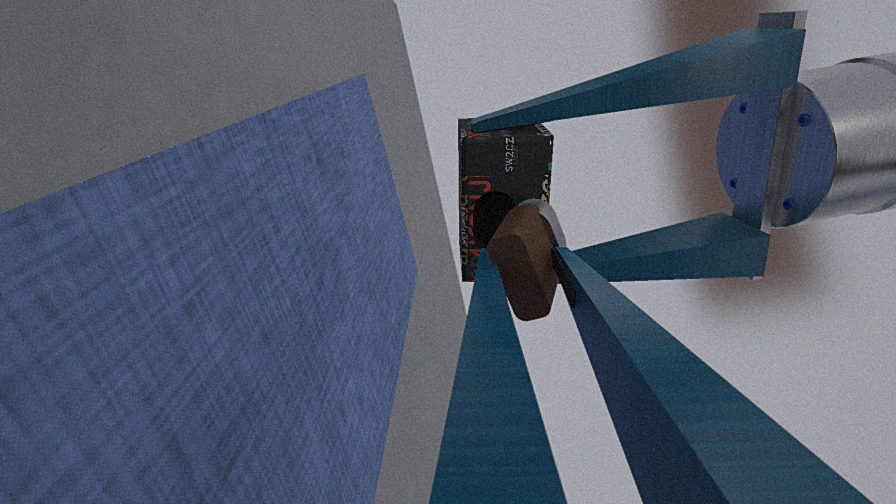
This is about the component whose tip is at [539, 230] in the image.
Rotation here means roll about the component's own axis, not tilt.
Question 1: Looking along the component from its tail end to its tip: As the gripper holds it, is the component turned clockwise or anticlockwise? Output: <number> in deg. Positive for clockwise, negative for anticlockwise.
-24
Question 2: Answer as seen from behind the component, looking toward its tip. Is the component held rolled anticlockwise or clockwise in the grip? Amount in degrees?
24° anticlockwise
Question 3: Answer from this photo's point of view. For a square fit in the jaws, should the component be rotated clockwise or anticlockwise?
clockwise
